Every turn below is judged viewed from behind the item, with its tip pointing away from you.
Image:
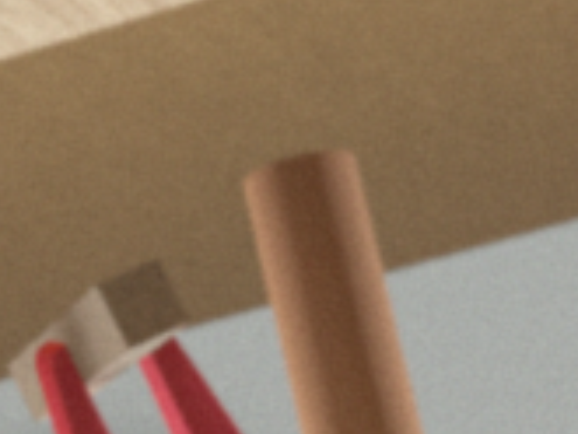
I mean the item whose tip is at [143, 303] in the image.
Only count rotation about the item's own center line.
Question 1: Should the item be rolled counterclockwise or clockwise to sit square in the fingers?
clockwise
